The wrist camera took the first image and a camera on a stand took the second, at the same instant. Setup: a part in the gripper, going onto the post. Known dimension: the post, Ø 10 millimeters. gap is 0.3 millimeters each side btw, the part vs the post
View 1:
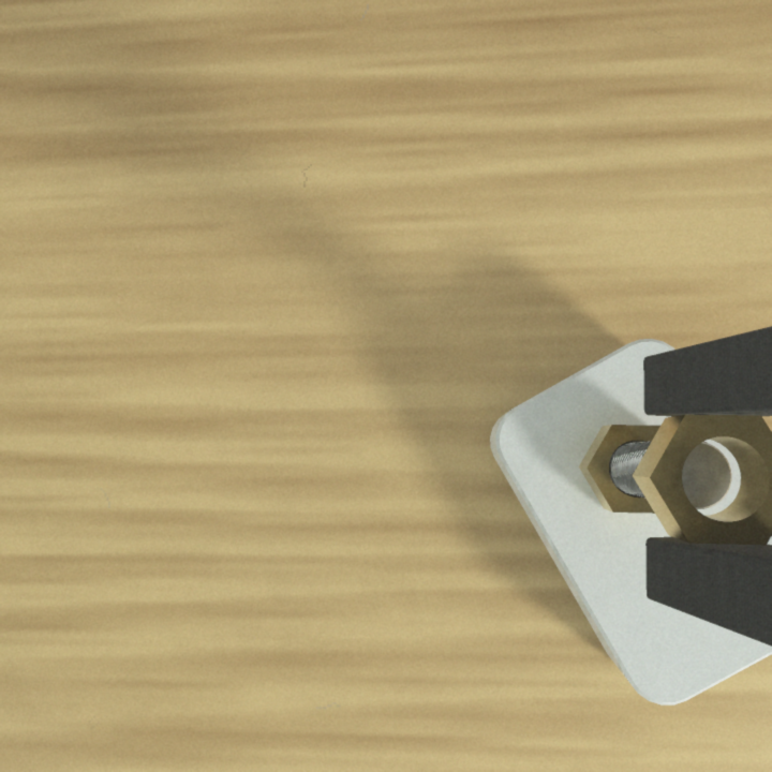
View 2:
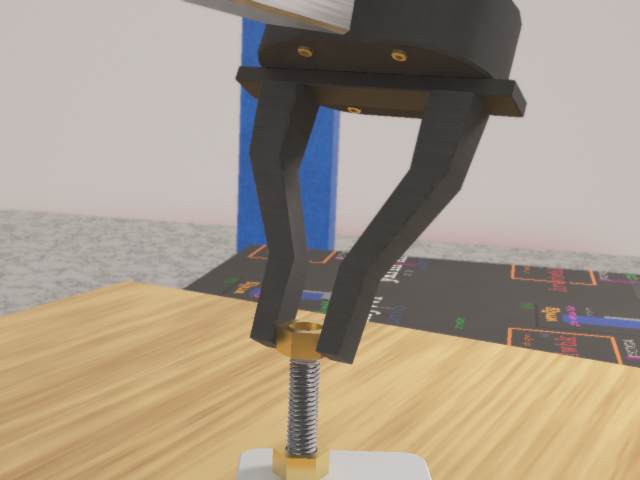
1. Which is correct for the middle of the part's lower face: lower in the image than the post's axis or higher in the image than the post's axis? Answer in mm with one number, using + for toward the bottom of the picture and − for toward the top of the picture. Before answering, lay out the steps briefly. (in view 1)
Leading end at (700, 476), post at (696, 475)
Gap along the axis ≈ 1.9 mm
Pushed straight on, it lands at (695, 476)
Its miss has a component of 1.2 px toward the bottom of the picture
Scale that way ≈ 7.18 px/mm
Offset = 1.2 / 7.18 = 0.2 mm
So: 0.2
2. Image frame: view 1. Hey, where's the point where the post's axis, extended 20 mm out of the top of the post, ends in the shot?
(759, 481)
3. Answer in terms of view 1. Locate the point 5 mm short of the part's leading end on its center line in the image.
(714, 477)
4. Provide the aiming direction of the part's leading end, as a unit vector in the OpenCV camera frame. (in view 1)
[0.08, 0.11, 0.99]
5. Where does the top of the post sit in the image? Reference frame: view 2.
(304, 357)
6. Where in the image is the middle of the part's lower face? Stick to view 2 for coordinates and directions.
(305, 352)
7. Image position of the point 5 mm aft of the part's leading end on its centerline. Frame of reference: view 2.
(305, 337)
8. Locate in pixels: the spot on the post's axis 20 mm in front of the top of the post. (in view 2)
(307, 296)
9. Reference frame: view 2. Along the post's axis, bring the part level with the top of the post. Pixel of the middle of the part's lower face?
(305, 358)
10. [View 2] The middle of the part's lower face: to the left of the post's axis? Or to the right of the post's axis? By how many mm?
right, 0.1 mm
